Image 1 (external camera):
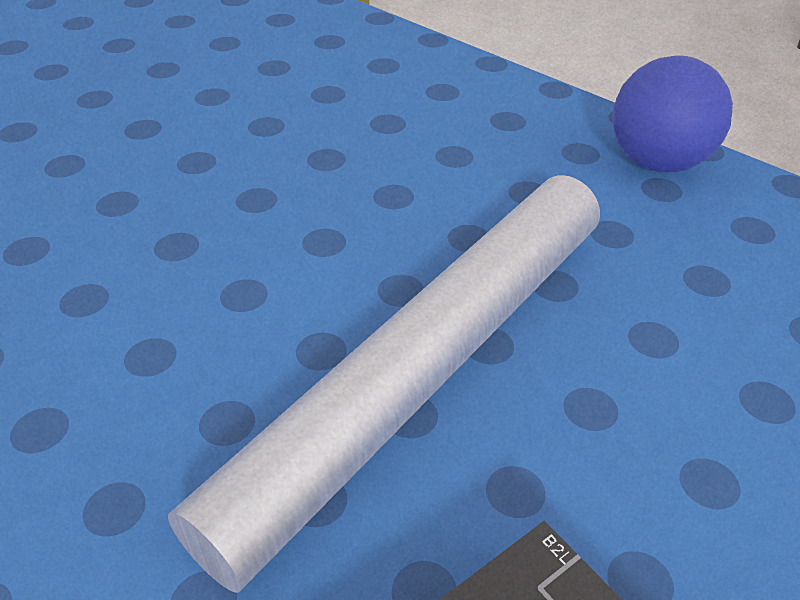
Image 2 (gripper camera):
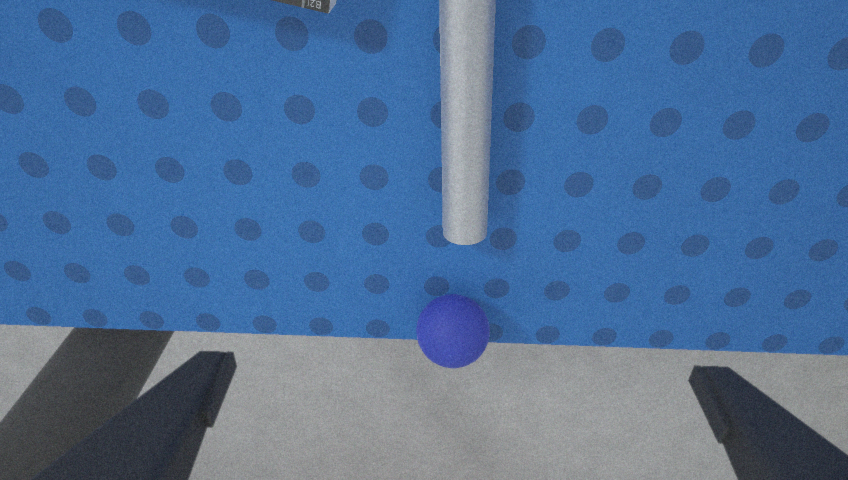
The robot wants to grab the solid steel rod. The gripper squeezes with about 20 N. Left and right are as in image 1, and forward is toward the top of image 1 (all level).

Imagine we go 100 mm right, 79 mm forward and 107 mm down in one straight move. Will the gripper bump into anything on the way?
No.
